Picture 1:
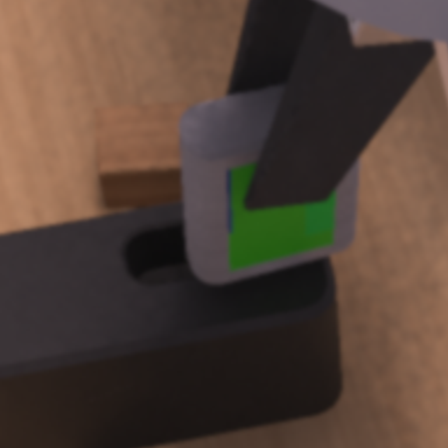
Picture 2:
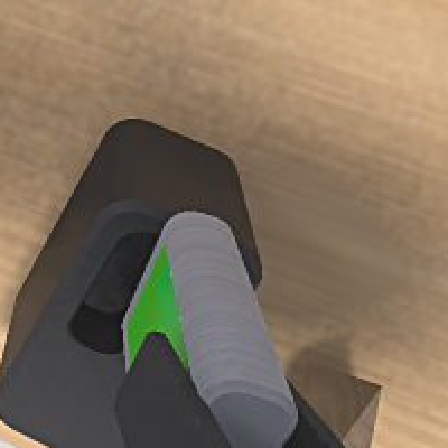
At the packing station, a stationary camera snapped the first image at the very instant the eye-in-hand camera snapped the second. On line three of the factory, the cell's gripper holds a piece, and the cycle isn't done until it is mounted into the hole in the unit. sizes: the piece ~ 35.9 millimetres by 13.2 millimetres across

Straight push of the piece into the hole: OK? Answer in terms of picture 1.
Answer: No. Tilt the piece's tail end 3° to the left and 3° away from the viewer, pivoting on its leading end. Turn it 7° clockwise, as seen from its tail end. Shift the piece 0.0128 m to the left and 0.0043 m away from the viewer. Then slide it straight in.

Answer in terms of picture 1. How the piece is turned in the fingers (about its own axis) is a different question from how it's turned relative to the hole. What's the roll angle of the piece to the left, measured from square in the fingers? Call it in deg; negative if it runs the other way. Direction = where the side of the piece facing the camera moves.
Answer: -6

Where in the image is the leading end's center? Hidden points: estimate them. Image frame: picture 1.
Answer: (271, 244)

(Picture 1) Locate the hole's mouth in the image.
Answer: (210, 244)

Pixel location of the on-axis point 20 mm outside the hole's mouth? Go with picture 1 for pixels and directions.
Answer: (201, 188)

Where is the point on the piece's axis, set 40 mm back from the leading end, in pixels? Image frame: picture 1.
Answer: (272, 133)

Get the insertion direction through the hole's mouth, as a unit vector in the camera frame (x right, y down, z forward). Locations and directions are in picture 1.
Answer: [-0.02, 0.40, 0.92]

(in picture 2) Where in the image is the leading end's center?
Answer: (174, 280)

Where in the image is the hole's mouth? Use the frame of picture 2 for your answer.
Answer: (123, 298)

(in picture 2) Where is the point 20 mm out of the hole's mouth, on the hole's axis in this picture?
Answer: (122, 364)

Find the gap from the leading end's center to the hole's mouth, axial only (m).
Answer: 0.0035 m

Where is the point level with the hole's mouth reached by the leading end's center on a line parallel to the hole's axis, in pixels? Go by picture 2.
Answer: (173, 270)

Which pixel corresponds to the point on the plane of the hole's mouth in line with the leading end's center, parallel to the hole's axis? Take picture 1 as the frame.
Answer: (272, 254)
